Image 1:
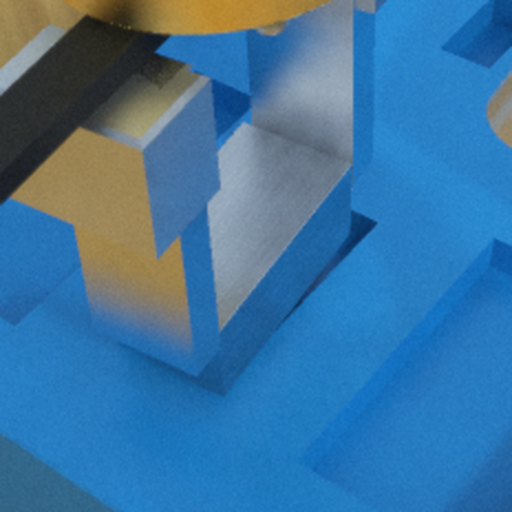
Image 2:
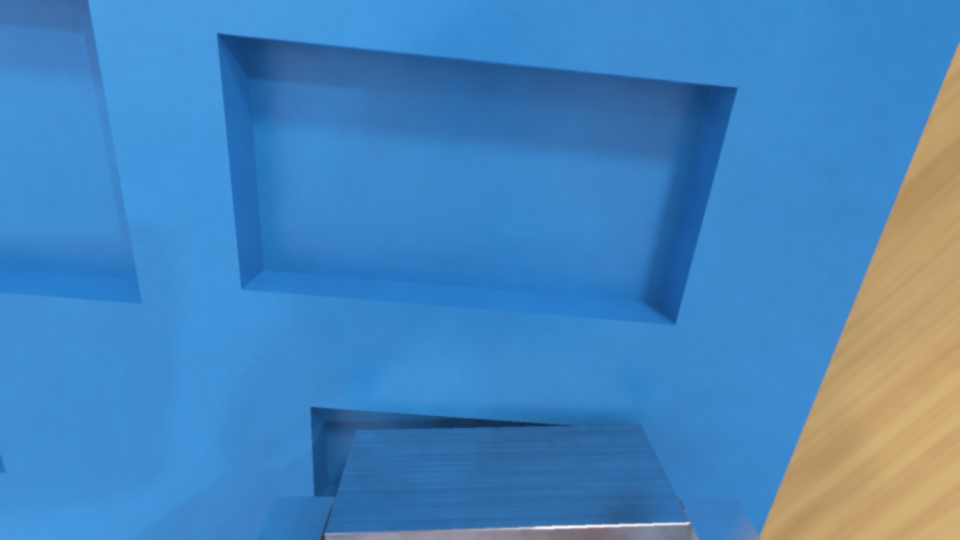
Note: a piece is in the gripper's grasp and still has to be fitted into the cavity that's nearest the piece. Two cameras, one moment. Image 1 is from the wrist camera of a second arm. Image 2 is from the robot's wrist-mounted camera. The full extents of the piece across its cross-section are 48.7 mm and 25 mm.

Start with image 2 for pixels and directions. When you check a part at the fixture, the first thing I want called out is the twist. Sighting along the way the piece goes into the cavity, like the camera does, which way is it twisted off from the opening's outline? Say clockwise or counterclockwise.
counterclockwise
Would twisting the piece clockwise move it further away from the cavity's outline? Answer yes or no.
No
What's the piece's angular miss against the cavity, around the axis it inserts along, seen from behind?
5 degrees counterclockwise
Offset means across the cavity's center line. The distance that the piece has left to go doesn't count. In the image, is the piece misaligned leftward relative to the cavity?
No
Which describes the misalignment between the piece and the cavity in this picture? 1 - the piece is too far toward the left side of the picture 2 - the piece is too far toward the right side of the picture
2
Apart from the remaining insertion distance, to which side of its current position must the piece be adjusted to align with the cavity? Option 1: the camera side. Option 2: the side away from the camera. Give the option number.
2
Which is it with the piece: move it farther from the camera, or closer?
Move it farther from the camera, 0.8 mm.
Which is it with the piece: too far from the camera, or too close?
Too close to the camera, 0.8 mm.
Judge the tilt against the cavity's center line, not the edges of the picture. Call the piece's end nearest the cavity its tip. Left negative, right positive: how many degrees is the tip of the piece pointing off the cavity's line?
-2°
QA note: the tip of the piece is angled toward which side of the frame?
Left
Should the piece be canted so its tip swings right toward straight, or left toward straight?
Right
